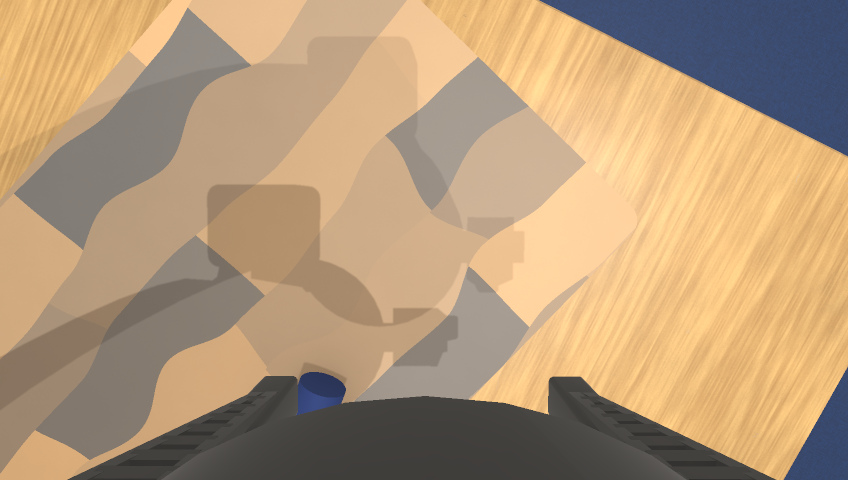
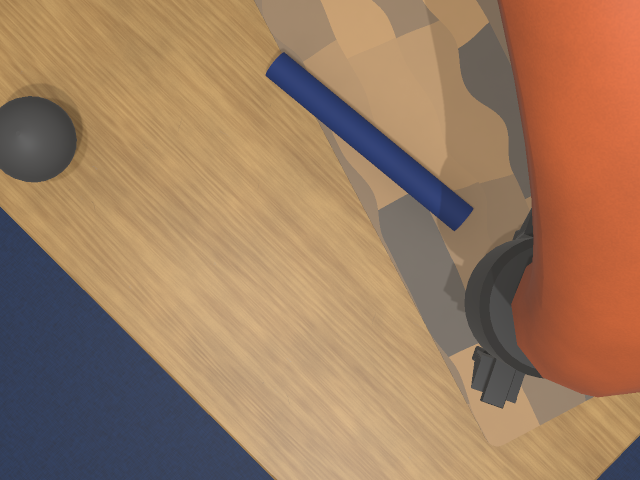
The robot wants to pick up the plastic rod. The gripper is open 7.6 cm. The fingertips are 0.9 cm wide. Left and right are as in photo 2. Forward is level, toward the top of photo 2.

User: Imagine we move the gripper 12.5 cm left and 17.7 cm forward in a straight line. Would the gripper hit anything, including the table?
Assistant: No
